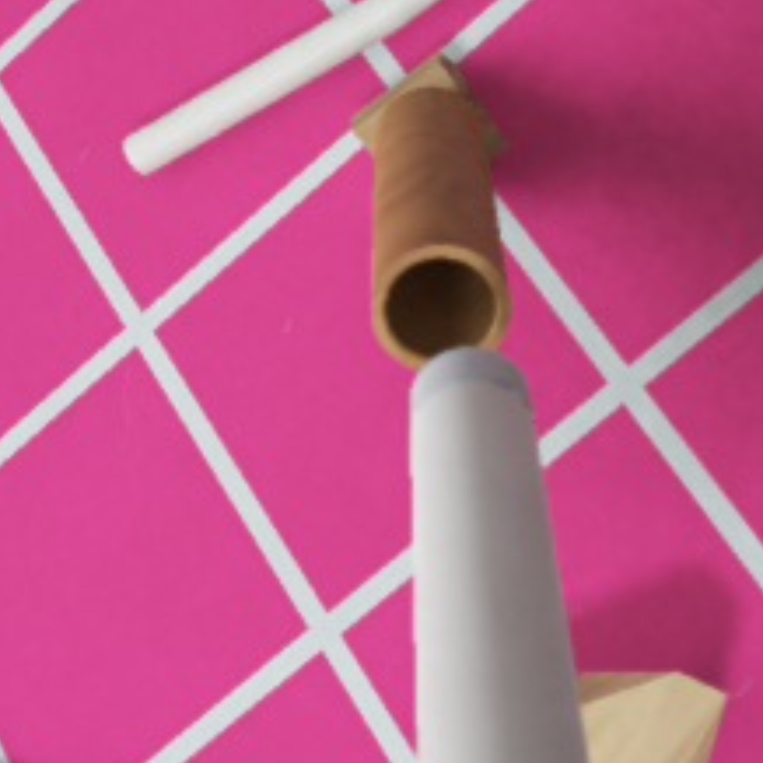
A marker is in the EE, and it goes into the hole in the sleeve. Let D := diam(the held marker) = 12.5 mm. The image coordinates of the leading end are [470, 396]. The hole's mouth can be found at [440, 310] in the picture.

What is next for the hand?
Move the marker 3 mm left and 1 mm away from the camera. Then push it straight in.

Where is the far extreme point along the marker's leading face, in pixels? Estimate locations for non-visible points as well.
[473, 440]

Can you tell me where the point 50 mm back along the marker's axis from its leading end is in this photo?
[497, 699]

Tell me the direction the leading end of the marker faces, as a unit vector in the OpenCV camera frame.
[-0.03, -0.36, 0.93]

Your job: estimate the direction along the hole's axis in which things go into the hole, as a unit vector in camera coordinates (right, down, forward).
[-0.03, -0.36, 0.93]

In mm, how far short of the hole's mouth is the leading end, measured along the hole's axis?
24 mm

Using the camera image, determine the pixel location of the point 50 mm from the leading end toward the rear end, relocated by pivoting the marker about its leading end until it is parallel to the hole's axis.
[497, 699]

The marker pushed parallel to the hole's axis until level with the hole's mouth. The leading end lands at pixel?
[461, 300]
